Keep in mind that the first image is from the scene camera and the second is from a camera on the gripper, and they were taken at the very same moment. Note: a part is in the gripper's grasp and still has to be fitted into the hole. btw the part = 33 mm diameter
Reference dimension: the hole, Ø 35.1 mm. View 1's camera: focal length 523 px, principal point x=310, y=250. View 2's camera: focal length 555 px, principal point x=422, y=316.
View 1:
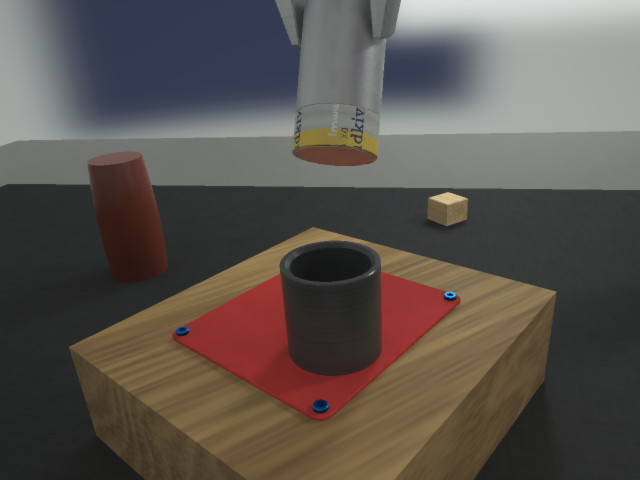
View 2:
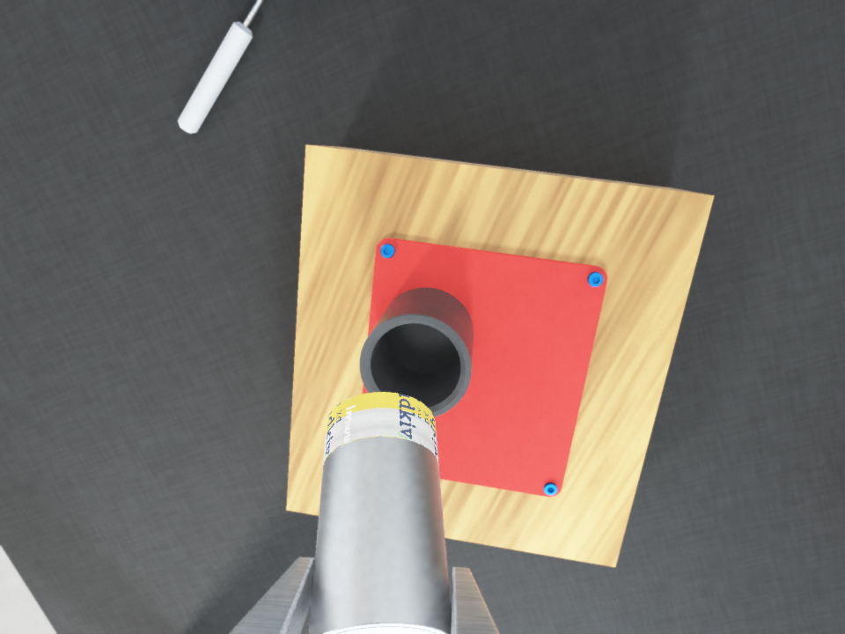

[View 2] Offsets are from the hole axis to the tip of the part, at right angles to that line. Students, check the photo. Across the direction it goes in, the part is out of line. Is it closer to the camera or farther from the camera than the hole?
Farther

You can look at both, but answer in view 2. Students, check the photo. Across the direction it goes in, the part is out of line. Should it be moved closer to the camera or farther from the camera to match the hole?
Closer

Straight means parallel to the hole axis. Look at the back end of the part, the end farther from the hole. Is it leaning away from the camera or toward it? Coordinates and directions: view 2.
Away

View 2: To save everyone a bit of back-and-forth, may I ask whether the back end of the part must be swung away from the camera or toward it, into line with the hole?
Toward

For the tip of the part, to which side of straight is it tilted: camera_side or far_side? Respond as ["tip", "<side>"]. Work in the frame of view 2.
["tip", "camera_side"]

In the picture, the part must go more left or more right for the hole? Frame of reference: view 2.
More right

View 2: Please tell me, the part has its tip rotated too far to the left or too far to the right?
Too far to the left.

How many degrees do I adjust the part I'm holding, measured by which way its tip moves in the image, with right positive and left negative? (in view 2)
17.0°

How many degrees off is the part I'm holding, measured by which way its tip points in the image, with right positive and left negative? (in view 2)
-17.0°
